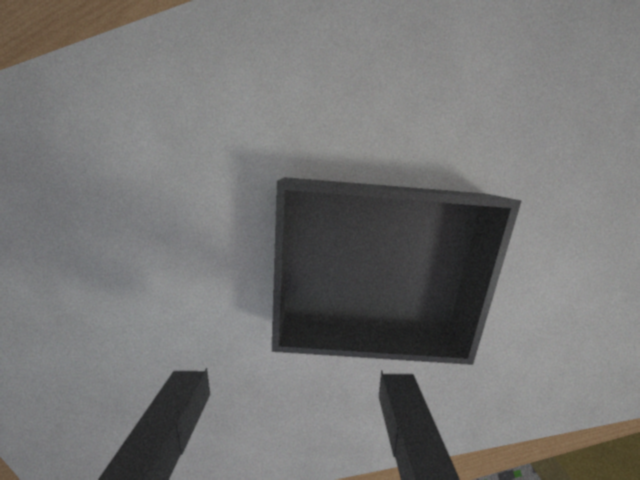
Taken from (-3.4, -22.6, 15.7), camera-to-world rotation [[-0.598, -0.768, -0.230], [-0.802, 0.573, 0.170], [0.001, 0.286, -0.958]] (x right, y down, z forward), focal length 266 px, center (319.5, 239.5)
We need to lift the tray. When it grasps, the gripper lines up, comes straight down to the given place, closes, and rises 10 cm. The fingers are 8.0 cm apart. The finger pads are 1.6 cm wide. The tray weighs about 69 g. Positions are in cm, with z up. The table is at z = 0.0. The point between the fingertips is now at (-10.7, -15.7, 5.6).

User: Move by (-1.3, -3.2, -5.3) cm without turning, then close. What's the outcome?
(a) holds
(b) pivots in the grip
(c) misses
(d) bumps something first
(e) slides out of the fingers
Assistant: d

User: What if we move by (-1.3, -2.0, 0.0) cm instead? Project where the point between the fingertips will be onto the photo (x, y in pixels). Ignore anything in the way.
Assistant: (345, 379)

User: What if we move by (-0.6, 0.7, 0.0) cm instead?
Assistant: (290, 397)

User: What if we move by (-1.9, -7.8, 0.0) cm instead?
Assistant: (462, 323)

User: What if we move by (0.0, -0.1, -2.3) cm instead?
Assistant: (299, 347)

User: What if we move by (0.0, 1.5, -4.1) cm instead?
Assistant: (281, 341)
